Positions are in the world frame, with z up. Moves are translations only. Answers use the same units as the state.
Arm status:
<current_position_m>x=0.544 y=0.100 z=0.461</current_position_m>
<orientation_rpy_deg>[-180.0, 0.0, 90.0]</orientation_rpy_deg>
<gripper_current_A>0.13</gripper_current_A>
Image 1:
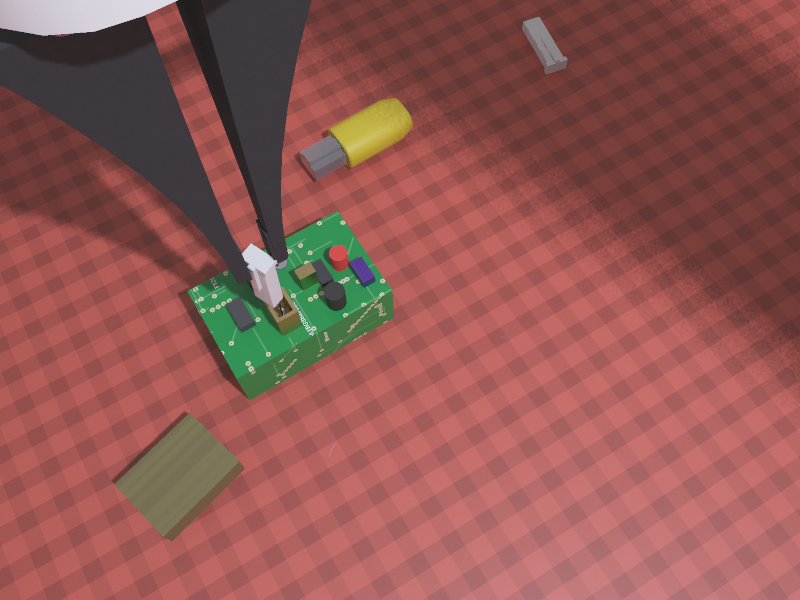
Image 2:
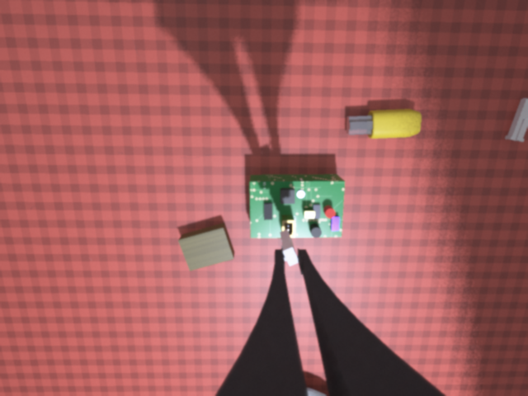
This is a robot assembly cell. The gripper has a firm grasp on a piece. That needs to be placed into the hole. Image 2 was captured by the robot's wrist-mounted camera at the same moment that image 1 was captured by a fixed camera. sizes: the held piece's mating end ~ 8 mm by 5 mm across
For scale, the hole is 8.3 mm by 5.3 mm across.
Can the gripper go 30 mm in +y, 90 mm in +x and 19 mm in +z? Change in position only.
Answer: x=0.090 y=0.030 z=0.019
